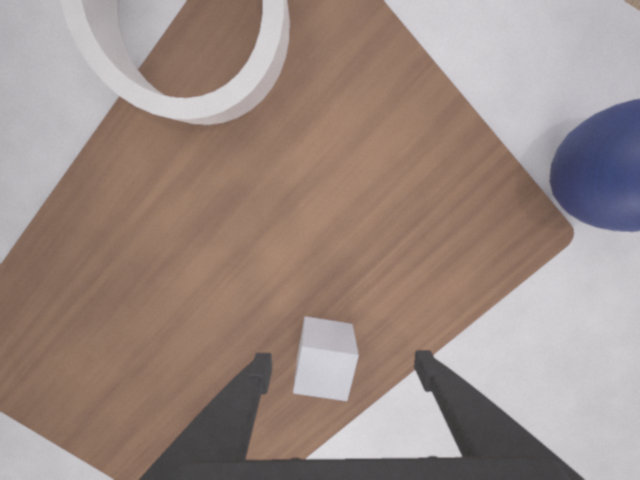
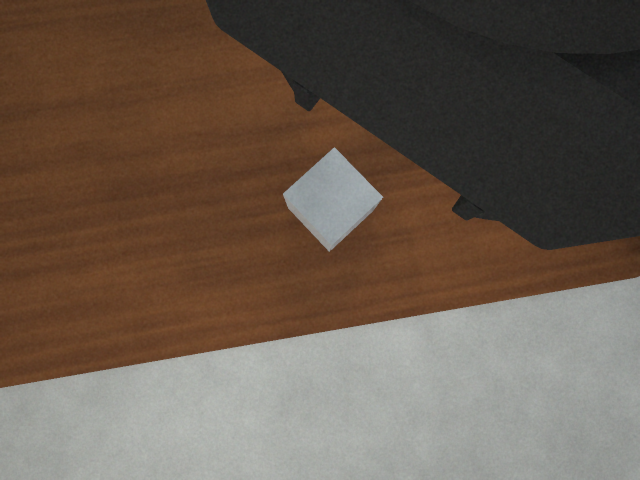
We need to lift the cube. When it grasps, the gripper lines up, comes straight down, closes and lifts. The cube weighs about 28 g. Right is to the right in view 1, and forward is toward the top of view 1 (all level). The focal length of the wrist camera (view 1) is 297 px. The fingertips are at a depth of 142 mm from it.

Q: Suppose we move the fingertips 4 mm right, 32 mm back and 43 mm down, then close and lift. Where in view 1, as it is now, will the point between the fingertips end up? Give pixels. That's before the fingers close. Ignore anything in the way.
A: (343, 358)

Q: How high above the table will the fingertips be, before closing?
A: 7 mm

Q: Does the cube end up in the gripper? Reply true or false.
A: true

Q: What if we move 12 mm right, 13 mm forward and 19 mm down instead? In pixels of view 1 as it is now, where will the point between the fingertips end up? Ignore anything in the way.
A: (362, 315)

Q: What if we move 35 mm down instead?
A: (338, 321)
